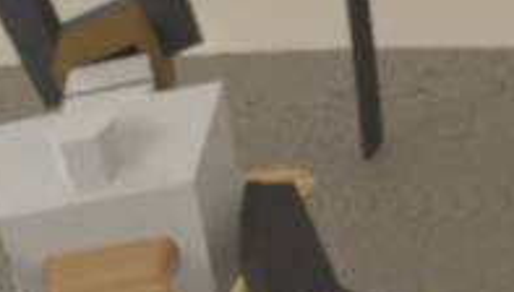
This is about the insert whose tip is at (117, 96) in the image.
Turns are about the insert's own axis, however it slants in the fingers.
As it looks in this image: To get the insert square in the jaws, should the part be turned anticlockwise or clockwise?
Clockwise
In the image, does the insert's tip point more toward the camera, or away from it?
Away
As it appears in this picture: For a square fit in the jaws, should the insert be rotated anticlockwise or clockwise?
Clockwise
